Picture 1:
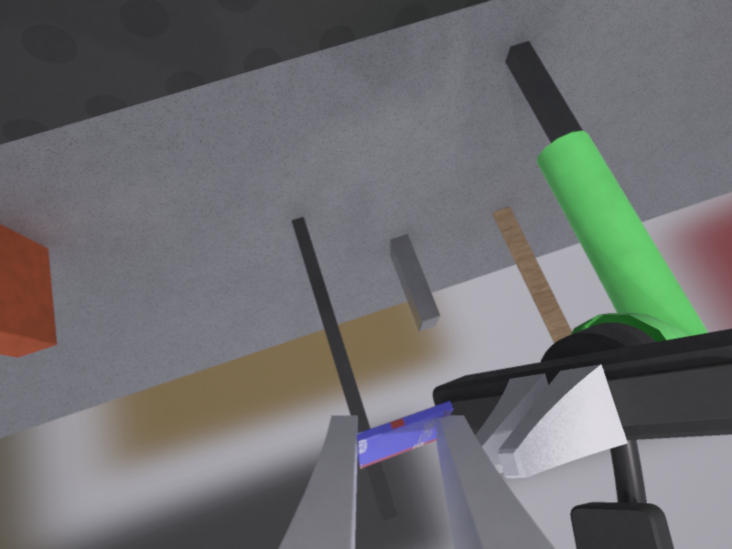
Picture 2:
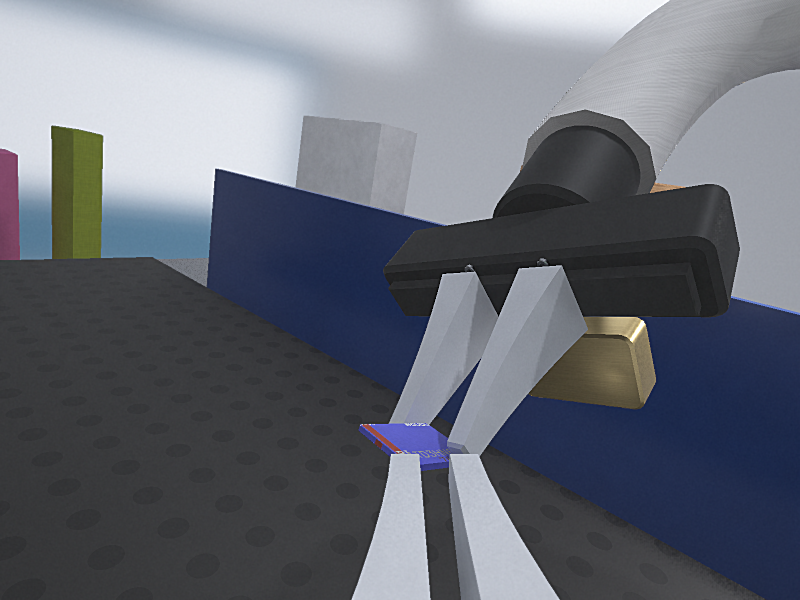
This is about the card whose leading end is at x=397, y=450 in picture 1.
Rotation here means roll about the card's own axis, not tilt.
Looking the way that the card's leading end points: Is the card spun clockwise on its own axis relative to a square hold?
No
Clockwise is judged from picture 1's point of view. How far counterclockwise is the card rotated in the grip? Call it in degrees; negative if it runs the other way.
19
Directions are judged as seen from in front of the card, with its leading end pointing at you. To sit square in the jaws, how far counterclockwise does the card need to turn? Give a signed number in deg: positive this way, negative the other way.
19
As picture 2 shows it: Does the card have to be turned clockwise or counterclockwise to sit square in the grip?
Counterclockwise
